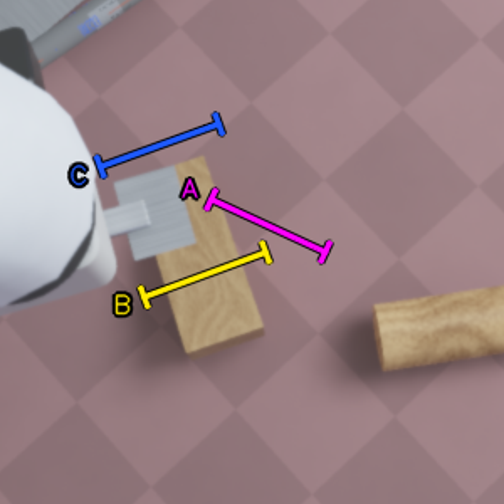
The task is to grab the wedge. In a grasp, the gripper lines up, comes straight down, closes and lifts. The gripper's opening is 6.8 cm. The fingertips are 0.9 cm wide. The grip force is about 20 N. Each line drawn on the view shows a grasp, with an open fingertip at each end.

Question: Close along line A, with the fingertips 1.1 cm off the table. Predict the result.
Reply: A finger hits the wedge on the way in.
